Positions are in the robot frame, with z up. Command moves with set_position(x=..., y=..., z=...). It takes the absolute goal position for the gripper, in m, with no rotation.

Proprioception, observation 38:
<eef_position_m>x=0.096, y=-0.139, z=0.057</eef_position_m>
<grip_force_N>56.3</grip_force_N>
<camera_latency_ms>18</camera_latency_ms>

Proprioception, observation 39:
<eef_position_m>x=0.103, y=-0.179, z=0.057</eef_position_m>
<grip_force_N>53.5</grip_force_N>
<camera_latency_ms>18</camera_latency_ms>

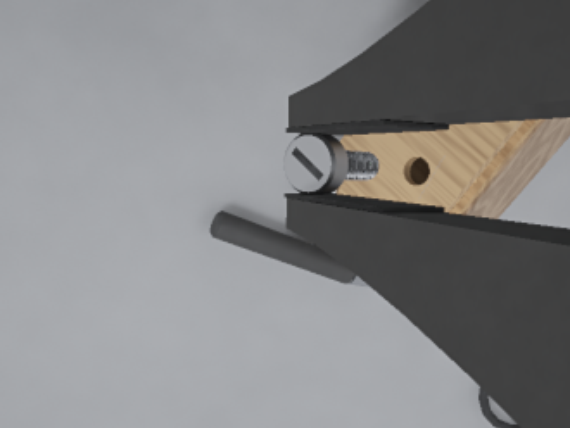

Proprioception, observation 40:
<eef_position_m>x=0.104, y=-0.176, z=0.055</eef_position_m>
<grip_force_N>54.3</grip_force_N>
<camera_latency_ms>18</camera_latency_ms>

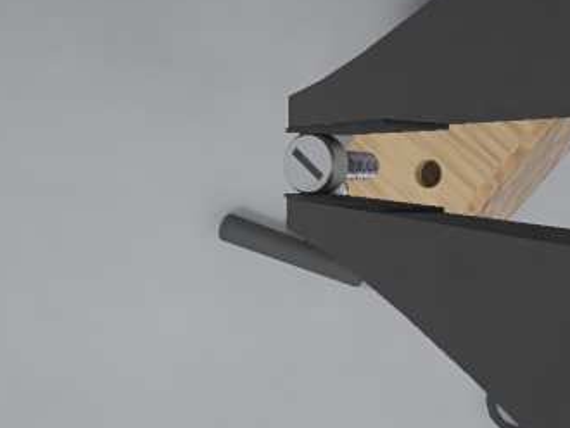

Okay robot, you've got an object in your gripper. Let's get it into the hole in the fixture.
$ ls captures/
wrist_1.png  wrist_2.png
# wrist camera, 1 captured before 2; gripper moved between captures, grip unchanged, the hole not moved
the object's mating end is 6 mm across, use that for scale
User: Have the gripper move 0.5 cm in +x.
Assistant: set_position(x=0.109, y=-0.176, z=0.055)
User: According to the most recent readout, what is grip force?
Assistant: 54.3 N
